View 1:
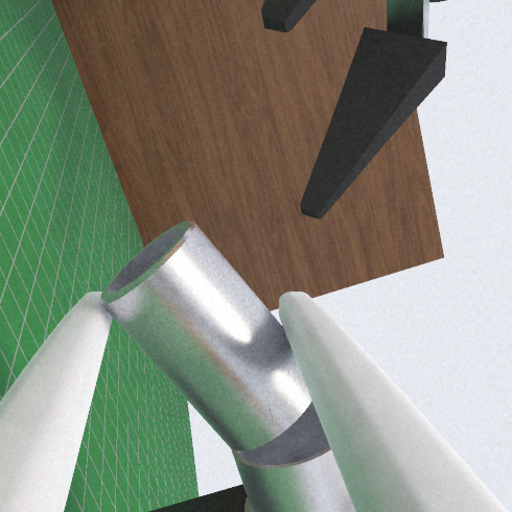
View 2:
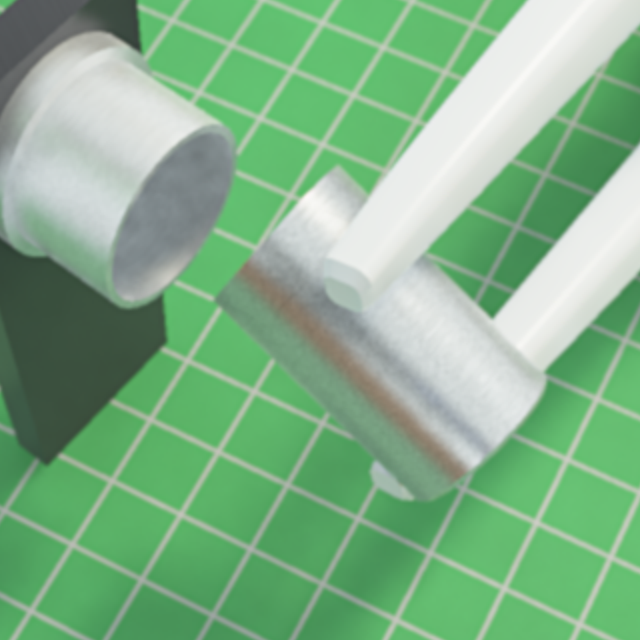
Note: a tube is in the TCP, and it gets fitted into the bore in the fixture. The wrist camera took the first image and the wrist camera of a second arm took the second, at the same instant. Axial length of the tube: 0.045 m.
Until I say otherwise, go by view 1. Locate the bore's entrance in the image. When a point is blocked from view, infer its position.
(289, 430)

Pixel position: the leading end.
(271, 404)

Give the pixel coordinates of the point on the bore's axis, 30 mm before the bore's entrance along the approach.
(254, 321)

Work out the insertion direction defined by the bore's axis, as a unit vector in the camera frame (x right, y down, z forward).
[0.31, 0.93, 0.21]

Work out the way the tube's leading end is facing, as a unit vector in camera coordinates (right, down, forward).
[0.64, 0.75, 0.18]

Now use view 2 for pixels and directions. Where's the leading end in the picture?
(274, 234)

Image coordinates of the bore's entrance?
(173, 219)

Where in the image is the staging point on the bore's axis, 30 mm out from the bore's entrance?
(331, 327)

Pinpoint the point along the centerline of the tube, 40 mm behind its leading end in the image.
(458, 417)

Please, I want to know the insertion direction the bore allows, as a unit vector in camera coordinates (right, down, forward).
[-0.77, -0.59, 0.23]

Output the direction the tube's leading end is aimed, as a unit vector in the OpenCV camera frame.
[-0.72, -0.68, -0.13]

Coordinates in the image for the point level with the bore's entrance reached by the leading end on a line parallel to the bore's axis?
(211, 191)

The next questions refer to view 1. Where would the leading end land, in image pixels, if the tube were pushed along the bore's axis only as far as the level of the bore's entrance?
(286, 451)

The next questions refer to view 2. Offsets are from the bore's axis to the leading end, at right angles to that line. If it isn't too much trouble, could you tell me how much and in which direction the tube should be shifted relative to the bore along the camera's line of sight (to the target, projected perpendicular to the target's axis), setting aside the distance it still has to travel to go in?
6.3 mm toward the camera

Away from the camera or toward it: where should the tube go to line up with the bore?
Toward it

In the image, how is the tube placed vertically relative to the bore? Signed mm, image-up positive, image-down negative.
+6.5 mm

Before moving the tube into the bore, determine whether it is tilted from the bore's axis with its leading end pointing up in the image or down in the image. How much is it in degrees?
up, 10 degrees

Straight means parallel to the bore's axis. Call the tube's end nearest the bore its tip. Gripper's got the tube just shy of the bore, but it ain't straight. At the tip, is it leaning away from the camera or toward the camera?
Toward

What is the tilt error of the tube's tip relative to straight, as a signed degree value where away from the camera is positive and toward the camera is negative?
-19°
